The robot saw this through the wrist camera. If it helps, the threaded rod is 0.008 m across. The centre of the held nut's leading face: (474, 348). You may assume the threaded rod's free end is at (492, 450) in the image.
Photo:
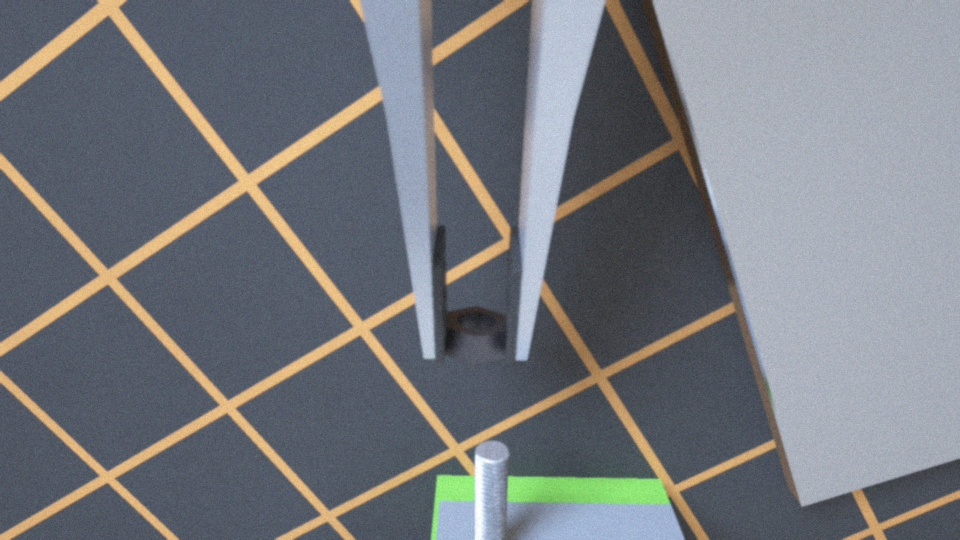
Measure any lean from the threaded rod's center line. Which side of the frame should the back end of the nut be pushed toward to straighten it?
Left
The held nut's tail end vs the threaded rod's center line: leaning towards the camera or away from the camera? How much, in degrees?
0 degrees
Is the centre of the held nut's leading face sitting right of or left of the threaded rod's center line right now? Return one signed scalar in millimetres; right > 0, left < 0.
-4.4
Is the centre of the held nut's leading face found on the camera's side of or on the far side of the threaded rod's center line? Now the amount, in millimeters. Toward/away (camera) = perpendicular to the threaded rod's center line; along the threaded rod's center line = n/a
far side, 1.6 mm
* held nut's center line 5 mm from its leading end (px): (476, 328)
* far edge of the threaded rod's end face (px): (492, 440)
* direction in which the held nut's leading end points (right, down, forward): [-0.06, 0.93, 0.37]
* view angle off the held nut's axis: 61 degrees
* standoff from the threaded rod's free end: 25.6 mm
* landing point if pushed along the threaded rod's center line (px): (473, 445)
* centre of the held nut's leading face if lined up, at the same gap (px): (495, 352)
